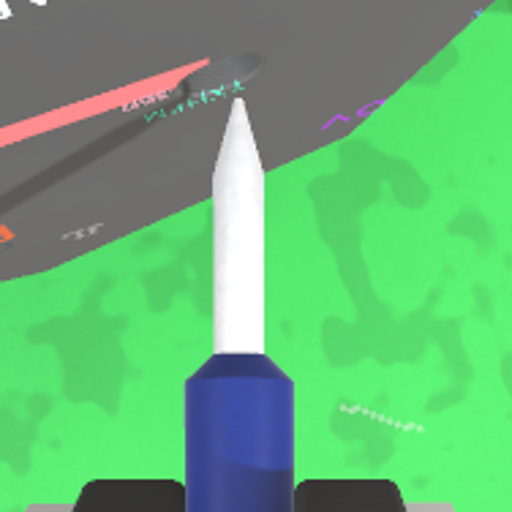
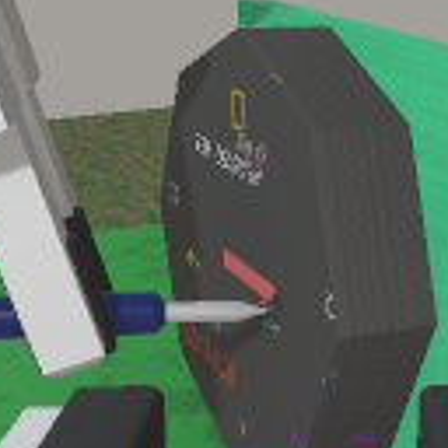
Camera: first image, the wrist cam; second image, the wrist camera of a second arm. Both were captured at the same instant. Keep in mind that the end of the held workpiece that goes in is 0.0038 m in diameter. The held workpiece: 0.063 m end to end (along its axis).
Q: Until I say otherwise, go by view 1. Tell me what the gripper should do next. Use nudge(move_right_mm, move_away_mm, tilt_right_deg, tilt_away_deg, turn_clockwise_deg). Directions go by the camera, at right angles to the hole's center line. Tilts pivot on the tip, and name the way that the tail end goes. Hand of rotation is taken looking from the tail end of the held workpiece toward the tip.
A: nudge(-0.7, 0.7, 18, 1, 0)
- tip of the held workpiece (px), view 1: [238, 98]
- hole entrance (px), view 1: [221, 76]
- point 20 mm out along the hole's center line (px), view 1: [306, 331]
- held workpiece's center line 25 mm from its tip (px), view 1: [239, 437]
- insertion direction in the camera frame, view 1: [-0.32, -0.95, -0.02]
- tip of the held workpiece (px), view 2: [266, 310]
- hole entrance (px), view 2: [276, 311]
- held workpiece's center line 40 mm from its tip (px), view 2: [54, 315]
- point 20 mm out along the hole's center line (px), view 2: [176, 326]
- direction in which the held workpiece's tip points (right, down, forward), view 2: [0.99, -0.03, 0.13]
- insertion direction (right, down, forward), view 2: [0.90, -0.17, 0.40]
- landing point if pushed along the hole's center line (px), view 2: [277, 309]
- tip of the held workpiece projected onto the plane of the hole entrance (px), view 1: [228, 69]

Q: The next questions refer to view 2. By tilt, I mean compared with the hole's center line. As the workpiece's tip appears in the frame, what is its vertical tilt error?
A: Tip tilted down

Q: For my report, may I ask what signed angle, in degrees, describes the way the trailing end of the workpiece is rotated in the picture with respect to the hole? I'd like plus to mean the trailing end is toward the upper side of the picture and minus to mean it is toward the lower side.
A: +7.0°

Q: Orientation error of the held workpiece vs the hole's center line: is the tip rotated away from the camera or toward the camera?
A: toward

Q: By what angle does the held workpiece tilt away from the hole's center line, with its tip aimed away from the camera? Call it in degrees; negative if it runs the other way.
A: -17.0
